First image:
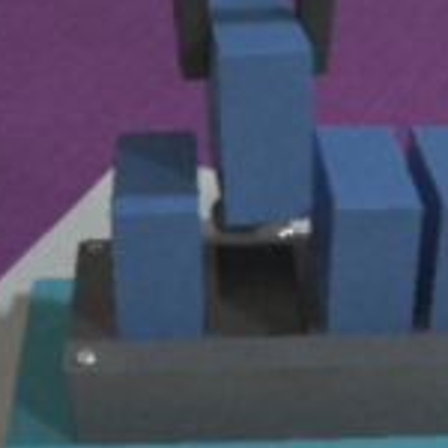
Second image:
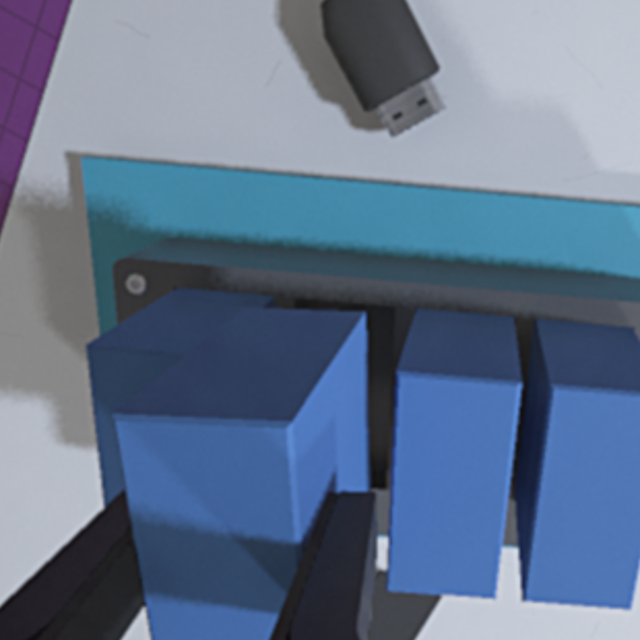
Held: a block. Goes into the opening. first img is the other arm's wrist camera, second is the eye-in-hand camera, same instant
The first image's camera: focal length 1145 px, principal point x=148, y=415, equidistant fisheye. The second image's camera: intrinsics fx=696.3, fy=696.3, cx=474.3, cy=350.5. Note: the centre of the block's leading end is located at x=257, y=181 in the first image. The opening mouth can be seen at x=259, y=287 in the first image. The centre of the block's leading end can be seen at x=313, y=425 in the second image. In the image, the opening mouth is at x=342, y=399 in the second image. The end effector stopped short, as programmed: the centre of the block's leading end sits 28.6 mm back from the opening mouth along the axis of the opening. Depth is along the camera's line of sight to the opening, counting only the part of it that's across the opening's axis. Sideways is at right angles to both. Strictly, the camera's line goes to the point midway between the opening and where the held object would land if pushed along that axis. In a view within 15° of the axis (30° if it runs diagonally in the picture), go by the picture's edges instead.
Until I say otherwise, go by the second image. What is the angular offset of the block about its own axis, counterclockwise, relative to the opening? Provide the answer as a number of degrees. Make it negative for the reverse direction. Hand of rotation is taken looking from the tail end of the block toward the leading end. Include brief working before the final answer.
Across its leading end, its midline runs from x=260, y=423 to x=366, y=427
Matched to the opening, that would run from x=259, y=420 to x=366, y=430
So it's rolled about 3° counterclockwise
Answer: 3

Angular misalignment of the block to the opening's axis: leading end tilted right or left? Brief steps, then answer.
Leading end at x=313, y=425
30 mm back along its center line: x=260, y=514
If it were straight, that would be at x=266, y=514
The difference has a component of 5.5 px left
At about 6.78 px/mm, that's 5.5 / 6.78 = 0.8 mm
Its tail end leans asin(0.8 / 30) = 2° that way, so its leading end points right
Answer: right

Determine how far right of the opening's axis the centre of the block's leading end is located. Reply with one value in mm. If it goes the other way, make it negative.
-3.1

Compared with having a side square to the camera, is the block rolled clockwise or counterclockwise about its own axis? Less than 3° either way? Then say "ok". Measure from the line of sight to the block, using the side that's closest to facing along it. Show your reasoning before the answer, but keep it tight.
Across its leading end, its midline runs from x=260, y=423 to x=366, y=427
Square to the camera, that would run from x=265, y=398 to x=359, y=451
So it's rolled about 30° counterclockwise
Answer: counterclockwise

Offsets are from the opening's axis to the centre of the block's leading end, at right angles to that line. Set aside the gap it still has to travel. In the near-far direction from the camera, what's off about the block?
It's too near the camera.
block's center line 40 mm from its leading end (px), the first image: x=252, y=39
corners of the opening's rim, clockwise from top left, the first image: x=214, y=245, x=292, y=243, x=309, y=336, x=221, y=338
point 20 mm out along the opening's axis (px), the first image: x=260, y=223
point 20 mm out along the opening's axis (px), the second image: x=324, y=438
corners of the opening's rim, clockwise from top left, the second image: x=294, y=297, x=395, y=306, x=386, y=490, x=295, y=482
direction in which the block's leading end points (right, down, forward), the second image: [0.05, -0.34, 0.94]
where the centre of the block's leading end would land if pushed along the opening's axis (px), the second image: x=342, y=369
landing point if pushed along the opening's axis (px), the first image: x=256, y=273
